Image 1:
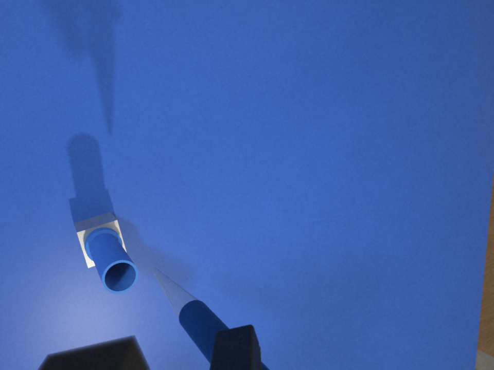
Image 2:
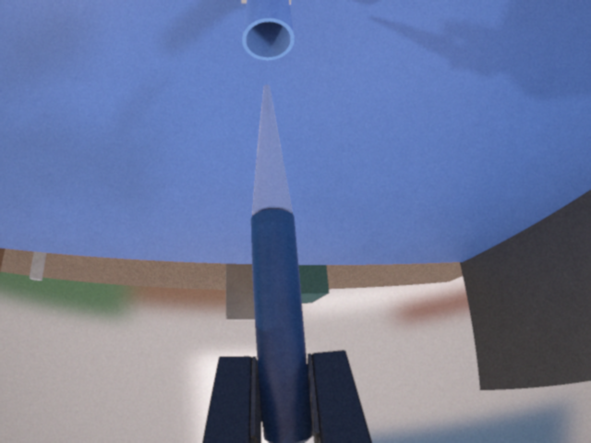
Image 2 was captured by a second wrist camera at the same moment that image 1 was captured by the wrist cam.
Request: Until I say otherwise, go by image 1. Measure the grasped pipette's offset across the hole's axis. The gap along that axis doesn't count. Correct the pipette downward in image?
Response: Yes
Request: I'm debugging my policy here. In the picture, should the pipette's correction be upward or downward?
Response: Downward
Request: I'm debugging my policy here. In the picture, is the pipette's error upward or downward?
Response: Upward
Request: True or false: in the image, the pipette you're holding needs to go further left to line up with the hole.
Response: True
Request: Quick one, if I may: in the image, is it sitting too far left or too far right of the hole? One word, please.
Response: right
